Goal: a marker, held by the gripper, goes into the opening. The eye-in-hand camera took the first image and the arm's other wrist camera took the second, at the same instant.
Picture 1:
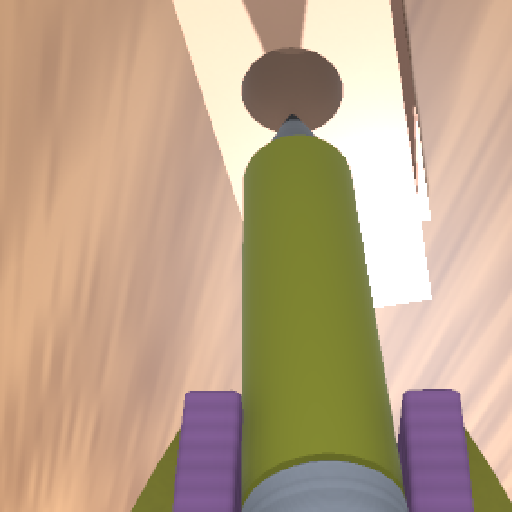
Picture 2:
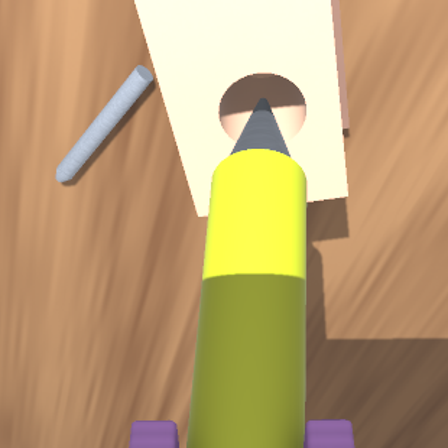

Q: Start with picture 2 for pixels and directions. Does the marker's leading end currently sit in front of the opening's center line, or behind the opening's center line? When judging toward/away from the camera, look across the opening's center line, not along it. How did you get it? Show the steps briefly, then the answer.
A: Picture 2: leading end at (263, 101), opening at (262, 112)
Picture 1: leading end at (292, 118), opening at (292, 92)
Let g be the gap along the axis, d the offset away from picture 2's camera, and s the offset to the right in picture 2
s ≈ 0.2 mm
In picture 2 it looks -2.1 mm out along the axis: 0.56 g + 0.83 d = -2.1
In picture 1 it looks 4.5 mm out along the axis: 0.55 g - 0.83 d + 0.05 s = 4.5
Solving: g = 2.2 mm, d = -4.0 mm
Answer: in front

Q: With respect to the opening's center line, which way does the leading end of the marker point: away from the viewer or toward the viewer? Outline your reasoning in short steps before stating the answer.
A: If it were straight, the marker would be seen about 33° from end-on
It's seen about 41° from end-on
Its tail end leans 41 - 33 = 8° away from the viewer, so its leading end points toward the viewer
Answer: toward

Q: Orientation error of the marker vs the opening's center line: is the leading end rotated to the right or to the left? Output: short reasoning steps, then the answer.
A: Leading end at (263, 101)
50 mm back along its center line: (252, 314)
If it were straight, that would be at (266, 288)
The difference has a component of 14.5 px to the left
At about 6.35 px/mm, that's 14.5 / 6.35 = 2.3 mm
Its tail end leans asin(2.3 / 50) = 3° that way, so its leading end points to the right
Answer: right
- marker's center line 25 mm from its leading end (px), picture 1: (298, 194)
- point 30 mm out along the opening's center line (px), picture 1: (292, 203)
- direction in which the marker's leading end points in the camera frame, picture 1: [-0.04, -0.62, 0.78]
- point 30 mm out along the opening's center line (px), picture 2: (263, 212)
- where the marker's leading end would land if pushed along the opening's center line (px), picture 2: (263, 95)
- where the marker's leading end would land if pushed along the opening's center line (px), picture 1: (292, 111)

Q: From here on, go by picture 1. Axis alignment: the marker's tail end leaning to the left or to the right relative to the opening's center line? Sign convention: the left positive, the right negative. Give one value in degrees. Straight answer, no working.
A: -2

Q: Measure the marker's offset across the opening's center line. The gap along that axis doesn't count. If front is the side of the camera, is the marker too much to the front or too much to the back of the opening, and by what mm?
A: Too much to the back, 4.0 mm.

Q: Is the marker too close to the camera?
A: No.
